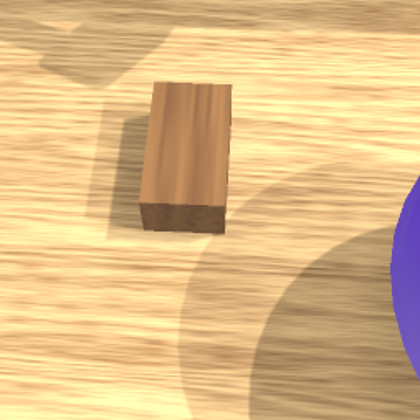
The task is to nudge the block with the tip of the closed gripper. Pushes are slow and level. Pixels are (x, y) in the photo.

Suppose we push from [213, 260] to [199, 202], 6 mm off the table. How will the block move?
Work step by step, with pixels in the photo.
In the photo, it goes mostly up.
The center of mass is at [188, 156]. Projected to the push's height, it's at [189, 163].
The push's line passes through the center of mass.
Pushing up, through the center of mass, slides it with almost no turn.
Answer: It slides along with almost no turn.
